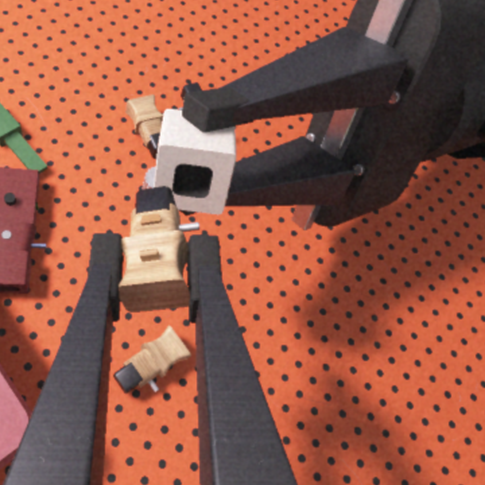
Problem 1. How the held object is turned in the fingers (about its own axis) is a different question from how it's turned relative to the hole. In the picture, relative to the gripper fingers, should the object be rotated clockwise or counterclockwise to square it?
It should be rotated clockwise.
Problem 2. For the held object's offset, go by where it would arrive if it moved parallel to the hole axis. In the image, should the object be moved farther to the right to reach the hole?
Yes
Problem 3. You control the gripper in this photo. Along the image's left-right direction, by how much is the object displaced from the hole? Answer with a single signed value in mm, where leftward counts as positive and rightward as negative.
+11.0 mm
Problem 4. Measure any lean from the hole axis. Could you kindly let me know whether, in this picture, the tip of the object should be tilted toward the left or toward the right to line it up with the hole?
The tip should be tilted toward the right.
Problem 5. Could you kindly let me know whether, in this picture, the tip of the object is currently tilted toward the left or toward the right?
The tip is tilted toward the left.
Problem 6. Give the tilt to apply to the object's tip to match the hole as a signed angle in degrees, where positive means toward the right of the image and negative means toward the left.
+5°
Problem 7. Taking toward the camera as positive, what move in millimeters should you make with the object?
2.9 mm
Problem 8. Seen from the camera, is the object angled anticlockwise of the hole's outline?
Yes
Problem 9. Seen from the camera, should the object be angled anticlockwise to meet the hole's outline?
No
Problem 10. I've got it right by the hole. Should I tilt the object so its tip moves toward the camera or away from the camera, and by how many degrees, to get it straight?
Tip away from the camera, 9°
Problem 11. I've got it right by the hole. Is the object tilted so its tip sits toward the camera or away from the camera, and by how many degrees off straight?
Tip toward the camera, 9°
